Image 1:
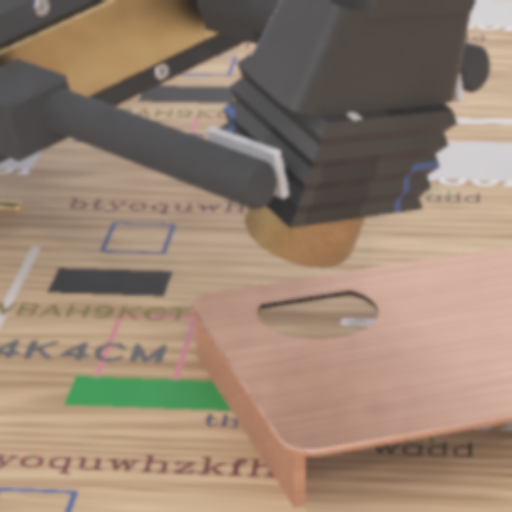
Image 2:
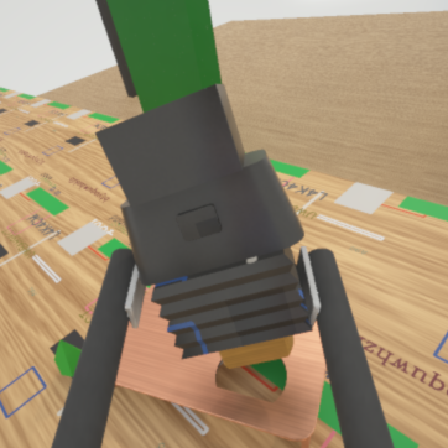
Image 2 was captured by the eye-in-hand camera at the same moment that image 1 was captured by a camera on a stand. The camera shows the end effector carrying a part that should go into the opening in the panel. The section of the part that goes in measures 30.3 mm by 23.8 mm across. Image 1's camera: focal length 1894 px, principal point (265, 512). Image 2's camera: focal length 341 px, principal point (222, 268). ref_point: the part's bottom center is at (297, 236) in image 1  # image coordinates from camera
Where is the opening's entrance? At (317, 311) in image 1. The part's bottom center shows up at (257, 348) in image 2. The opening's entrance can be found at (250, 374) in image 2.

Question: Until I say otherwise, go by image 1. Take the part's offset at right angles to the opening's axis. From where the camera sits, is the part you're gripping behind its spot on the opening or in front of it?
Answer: In front
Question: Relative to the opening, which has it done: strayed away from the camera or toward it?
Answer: toward
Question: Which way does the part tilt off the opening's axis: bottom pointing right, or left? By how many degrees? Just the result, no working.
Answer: 18° left
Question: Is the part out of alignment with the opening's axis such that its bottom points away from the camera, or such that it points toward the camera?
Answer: away
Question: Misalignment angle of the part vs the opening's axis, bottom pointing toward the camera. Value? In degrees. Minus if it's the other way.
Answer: -6
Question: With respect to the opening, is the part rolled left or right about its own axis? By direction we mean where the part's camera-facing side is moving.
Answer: right
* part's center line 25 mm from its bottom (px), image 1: (326, 155)
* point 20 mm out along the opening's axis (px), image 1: (317, 244)
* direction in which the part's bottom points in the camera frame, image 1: [-0.29, 0.75, 0.60]
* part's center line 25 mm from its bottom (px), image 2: (238, 299)
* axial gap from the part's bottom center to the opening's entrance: 23.3 mm
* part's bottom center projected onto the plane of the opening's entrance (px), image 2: (263, 376)
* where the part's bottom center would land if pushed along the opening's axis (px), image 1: (298, 315)
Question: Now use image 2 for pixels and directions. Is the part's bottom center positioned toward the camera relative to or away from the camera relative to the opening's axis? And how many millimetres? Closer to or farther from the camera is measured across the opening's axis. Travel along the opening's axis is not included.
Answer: 2.3 mm toward
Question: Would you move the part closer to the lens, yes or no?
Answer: No
